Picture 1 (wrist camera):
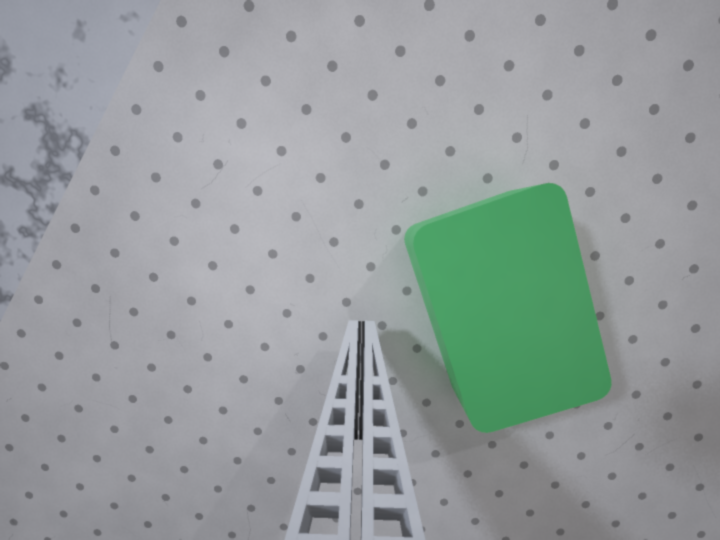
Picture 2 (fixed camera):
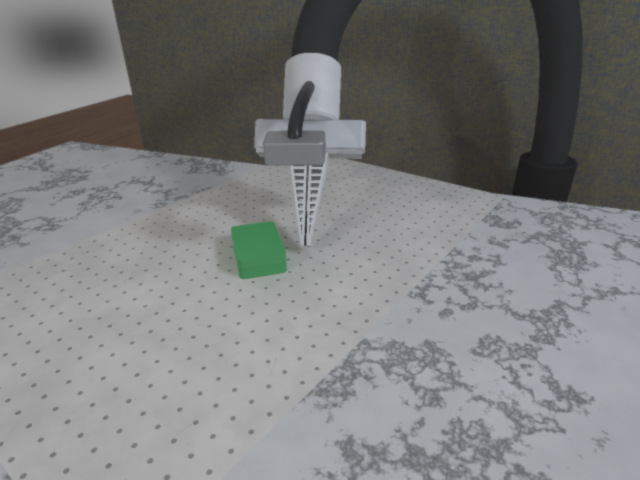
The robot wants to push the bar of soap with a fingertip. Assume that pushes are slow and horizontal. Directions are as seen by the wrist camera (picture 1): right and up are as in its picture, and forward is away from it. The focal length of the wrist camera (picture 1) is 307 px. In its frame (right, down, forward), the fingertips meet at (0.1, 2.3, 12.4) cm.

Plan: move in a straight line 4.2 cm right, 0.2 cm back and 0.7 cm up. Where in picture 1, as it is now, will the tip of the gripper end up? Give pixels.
(467, 310)

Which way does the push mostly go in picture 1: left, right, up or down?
right

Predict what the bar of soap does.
It slides along with almost no turn.

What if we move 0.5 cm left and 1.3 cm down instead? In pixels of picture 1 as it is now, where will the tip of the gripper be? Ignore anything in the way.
(349, 359)
